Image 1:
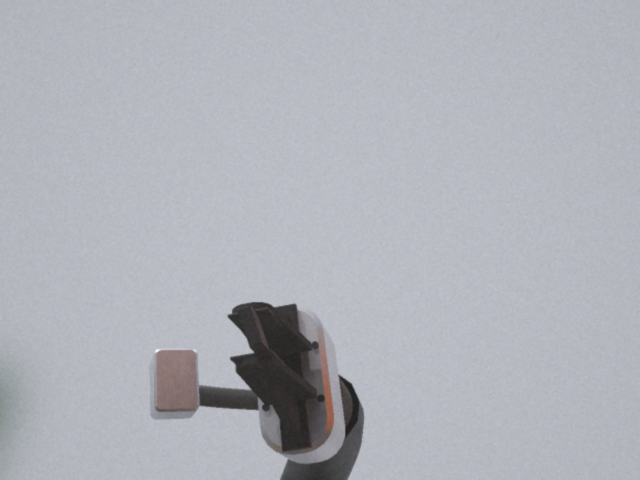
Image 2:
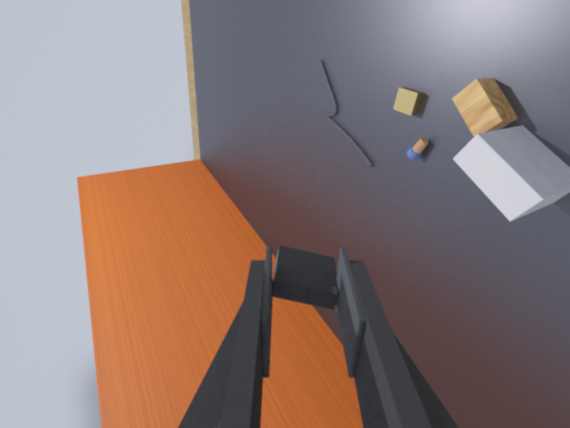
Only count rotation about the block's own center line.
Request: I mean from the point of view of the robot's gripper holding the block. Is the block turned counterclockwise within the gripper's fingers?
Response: no
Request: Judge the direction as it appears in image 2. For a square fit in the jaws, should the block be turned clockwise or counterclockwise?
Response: counterclockwise
